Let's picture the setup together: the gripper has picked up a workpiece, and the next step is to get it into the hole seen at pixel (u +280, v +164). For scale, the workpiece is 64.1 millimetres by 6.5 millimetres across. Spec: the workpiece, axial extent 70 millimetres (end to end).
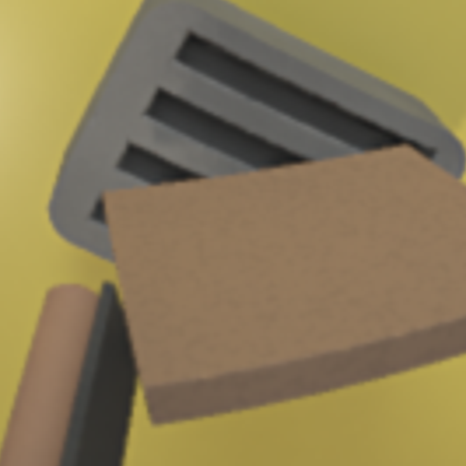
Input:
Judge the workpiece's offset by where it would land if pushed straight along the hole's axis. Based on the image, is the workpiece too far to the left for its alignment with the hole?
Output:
Yes

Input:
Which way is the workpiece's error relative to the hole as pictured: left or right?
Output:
Left

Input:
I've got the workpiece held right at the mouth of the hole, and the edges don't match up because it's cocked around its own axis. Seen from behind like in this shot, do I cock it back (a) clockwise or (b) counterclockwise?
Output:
a

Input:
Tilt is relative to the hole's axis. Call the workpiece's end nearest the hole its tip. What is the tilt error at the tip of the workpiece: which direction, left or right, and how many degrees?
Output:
Left, 8°

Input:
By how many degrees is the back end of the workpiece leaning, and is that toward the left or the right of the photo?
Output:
8°, toward the right.

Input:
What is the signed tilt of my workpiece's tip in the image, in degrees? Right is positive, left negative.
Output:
-8°

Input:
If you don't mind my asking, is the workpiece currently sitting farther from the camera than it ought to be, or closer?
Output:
closer

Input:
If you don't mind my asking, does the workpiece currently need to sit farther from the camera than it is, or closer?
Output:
farther

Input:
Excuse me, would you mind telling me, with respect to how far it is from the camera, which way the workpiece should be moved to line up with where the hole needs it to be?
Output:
Farther from the camera

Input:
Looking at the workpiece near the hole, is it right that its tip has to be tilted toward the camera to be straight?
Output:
Yes

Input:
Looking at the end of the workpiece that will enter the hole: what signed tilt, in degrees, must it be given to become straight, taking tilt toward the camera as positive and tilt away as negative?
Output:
2°

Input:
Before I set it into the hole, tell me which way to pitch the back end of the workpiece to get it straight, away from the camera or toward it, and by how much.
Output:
Away from the camera by 2°
